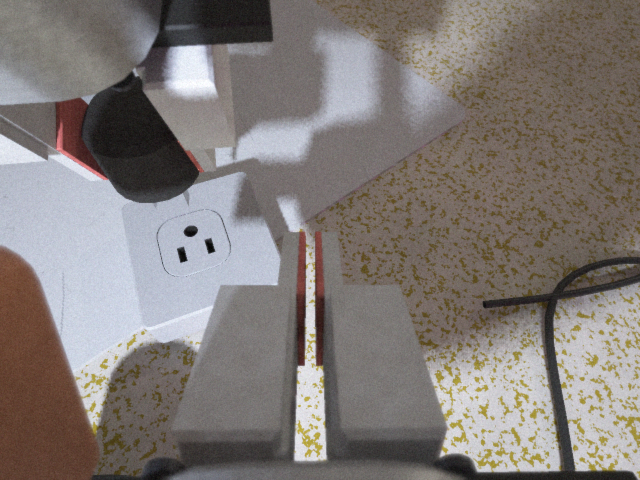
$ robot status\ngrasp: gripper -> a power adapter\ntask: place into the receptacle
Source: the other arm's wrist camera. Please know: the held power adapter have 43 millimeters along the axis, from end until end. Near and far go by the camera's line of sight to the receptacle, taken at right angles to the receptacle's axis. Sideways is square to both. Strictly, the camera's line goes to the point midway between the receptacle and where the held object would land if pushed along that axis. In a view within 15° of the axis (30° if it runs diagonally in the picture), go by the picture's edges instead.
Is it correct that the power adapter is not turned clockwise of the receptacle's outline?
No

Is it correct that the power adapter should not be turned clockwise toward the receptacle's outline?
Yes

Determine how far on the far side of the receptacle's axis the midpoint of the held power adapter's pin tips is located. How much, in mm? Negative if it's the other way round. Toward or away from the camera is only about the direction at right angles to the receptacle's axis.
+8

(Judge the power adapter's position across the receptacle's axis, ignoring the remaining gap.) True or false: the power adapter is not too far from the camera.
False

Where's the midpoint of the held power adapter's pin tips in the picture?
(172, 192)

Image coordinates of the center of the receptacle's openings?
(193, 241)

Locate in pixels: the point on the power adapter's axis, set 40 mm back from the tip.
(135, 116)

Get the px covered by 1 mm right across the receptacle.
2.3

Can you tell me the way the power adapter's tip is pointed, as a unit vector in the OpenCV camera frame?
[-0.02, 0.52, 0.86]

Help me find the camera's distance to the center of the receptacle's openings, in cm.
18.8 cm

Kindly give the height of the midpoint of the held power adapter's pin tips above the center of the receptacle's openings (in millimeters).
27 mm

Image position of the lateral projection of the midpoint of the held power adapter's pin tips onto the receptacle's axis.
(176, 206)

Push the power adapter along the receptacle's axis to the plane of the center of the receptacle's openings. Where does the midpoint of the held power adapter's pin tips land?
(189, 228)
